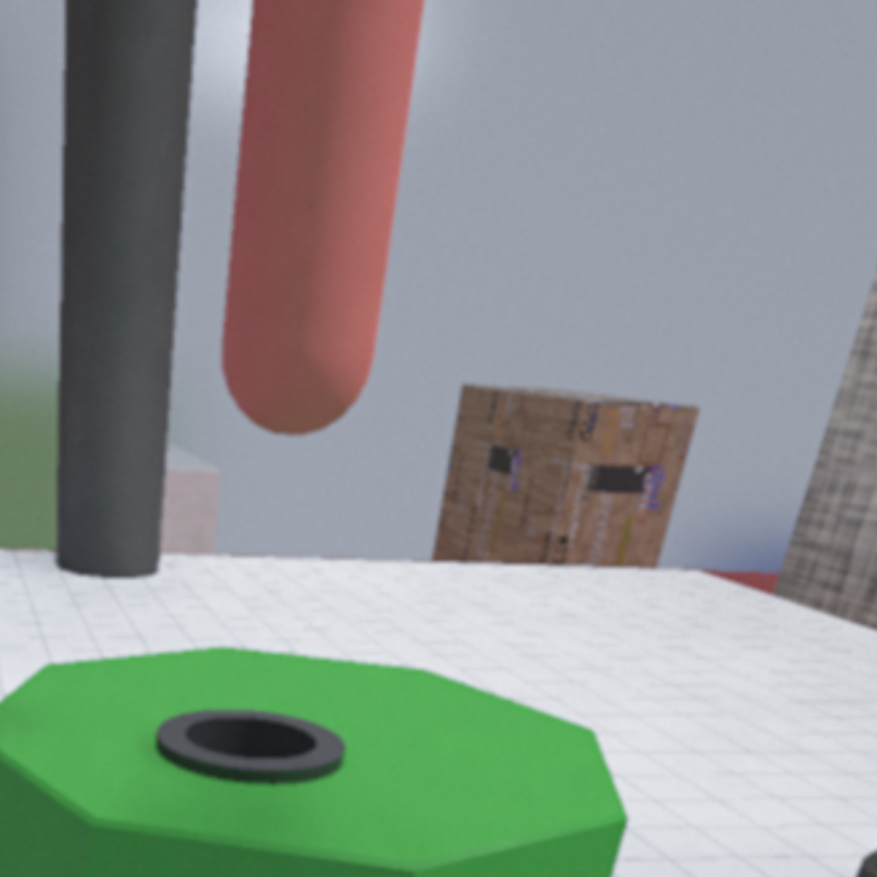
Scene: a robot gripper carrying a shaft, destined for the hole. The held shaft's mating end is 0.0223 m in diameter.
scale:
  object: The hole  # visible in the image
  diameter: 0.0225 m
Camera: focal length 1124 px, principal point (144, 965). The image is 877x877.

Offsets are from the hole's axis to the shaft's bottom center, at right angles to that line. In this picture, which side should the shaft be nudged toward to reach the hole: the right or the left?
It should be nudged toward the left.
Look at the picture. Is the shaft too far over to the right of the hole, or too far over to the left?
right
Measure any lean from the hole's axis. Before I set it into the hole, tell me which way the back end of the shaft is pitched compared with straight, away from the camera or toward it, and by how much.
Away from the camera by 3°
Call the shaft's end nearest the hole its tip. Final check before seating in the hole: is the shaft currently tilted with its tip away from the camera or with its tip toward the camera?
It is tilted with its tip 3° toward the camera.
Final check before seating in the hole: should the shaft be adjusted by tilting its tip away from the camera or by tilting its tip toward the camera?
It should be adjusted by tilting its tip 3° away from the camera.
